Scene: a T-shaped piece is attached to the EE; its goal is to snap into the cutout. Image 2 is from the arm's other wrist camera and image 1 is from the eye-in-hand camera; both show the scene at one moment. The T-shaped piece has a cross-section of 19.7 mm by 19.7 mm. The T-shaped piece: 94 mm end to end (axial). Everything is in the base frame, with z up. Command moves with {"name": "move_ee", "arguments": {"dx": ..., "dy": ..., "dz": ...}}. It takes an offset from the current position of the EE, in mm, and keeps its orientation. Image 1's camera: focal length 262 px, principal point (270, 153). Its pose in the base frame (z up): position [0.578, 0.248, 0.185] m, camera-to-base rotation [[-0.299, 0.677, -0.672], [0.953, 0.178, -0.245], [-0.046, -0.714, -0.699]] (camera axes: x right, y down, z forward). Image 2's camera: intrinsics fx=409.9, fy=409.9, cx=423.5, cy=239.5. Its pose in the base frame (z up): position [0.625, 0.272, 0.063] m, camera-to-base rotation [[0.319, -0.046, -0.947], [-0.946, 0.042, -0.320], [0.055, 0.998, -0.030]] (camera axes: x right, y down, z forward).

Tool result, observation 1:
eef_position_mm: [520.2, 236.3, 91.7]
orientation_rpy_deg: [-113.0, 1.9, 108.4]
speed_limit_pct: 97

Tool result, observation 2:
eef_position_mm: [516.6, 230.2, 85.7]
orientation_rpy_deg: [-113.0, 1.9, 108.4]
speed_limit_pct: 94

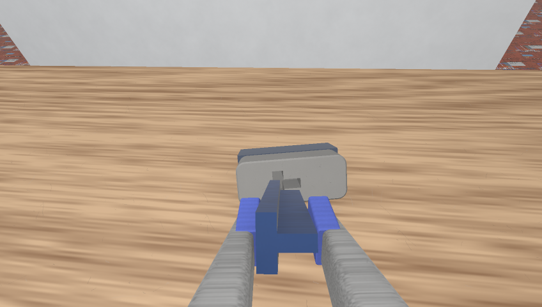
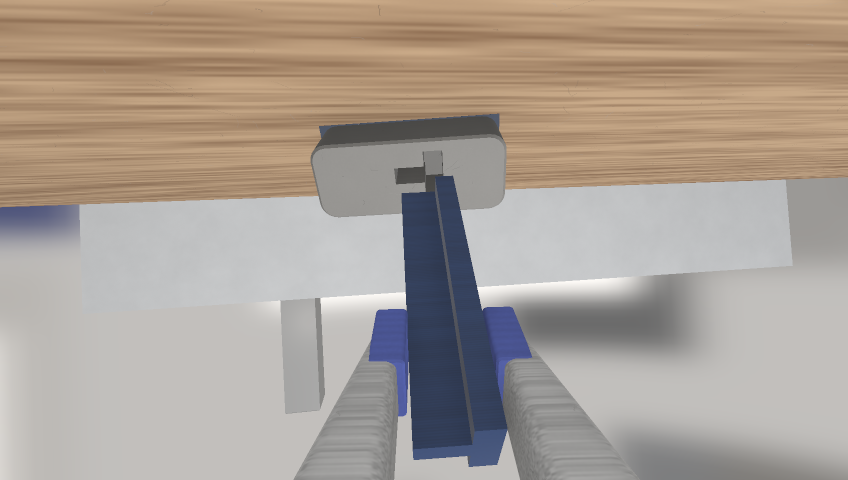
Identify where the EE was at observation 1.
[520.2, 236.3, 91.7]
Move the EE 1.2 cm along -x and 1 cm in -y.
{"name": "move_ee", "arguments": {"dx": -12.0, "dy": -10.0, "dz": 0.0}}
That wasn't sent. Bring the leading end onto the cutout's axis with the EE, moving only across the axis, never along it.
{"name": "move_ee", "arguments": {"dx": -1.4, "dy": 3.2, "dz": 0.2}}
